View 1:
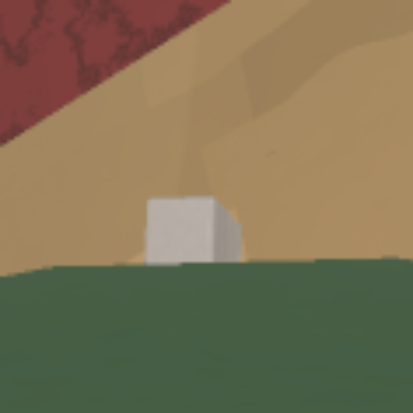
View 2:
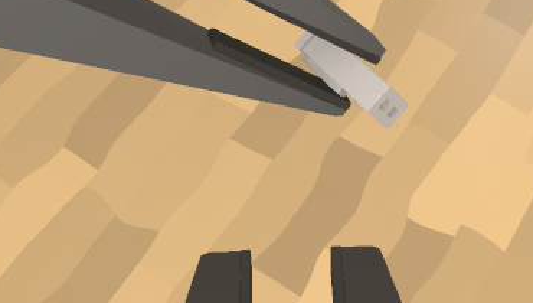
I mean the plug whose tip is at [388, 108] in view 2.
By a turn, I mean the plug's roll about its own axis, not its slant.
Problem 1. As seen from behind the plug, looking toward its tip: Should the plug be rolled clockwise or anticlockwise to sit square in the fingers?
Clockwise
